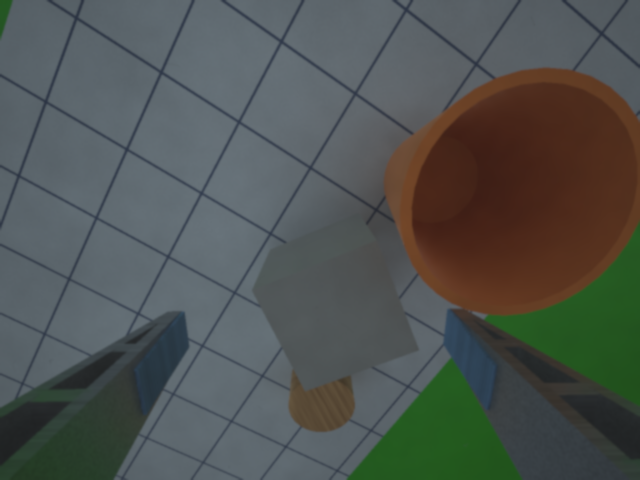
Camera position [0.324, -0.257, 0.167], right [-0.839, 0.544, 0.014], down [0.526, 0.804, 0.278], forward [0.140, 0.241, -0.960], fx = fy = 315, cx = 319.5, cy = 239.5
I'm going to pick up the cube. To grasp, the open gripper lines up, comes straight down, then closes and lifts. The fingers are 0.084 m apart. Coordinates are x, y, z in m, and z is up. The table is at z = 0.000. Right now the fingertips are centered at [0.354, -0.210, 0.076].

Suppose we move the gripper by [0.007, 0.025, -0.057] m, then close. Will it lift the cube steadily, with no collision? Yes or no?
Yes

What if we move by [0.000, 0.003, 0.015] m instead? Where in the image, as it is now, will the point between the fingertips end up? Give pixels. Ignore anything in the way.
[323, 365]

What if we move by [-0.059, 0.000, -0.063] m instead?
[416, 199]
